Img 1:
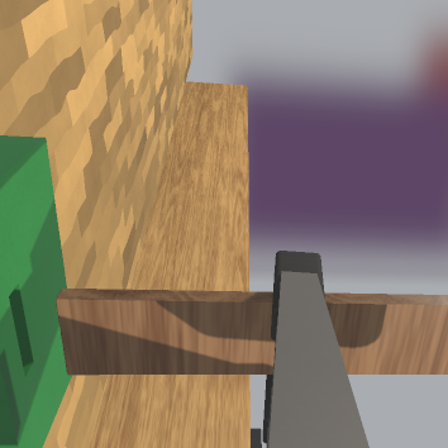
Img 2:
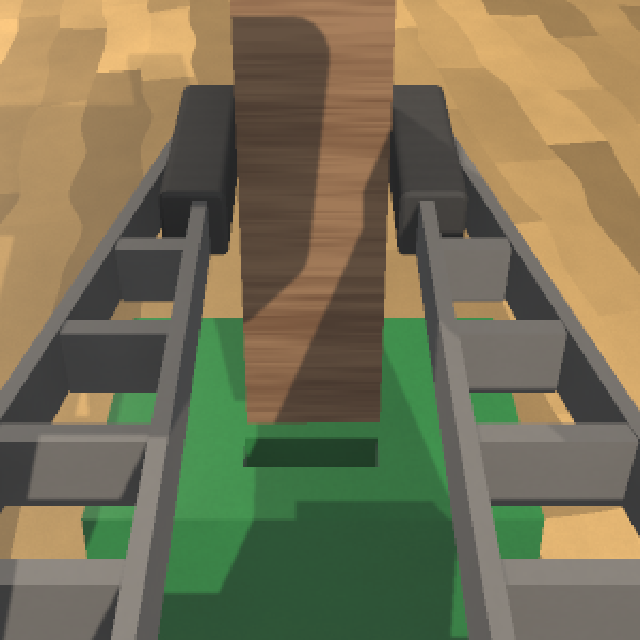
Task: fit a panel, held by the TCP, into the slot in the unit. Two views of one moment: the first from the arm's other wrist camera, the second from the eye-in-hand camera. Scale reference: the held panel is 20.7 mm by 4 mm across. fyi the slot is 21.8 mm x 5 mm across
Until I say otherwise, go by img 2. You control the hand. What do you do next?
It's lined up and straight, so guide it straight in.
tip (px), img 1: (64, 332)
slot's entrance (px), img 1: (22, 331)
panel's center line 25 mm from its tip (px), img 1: (180, 333)
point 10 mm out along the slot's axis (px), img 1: (70, 331)
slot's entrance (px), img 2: (311, 452)
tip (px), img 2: (313, 412)
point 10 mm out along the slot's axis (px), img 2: (311, 407)
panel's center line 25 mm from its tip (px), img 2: (313, 289)
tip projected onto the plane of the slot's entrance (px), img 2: (313, 451)
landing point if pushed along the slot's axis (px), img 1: (22, 332)
